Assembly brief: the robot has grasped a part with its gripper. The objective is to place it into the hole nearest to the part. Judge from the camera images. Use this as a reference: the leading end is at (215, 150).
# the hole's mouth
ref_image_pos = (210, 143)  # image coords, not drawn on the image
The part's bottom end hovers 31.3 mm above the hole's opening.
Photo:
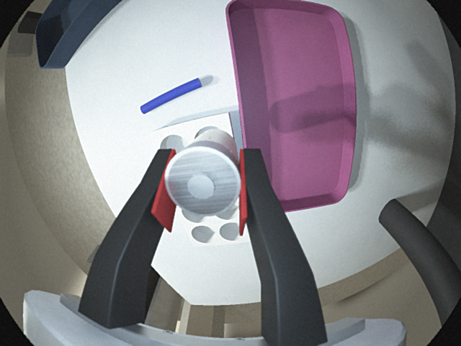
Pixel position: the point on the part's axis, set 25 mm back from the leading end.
(211, 159)

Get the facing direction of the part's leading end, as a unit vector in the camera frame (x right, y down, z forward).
[0.01, -0.37, 0.93]

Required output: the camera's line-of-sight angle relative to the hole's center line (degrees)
16°

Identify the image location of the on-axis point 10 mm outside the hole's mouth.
(209, 145)

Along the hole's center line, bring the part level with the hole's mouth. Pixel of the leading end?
(219, 141)

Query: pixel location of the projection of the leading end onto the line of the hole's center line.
(205, 152)

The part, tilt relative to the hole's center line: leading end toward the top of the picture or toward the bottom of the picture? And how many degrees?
down, 2°

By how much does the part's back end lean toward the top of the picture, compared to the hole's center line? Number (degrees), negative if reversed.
+2

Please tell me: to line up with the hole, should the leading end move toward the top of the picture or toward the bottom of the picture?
down

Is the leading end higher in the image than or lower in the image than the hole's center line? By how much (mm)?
higher, 2 mm
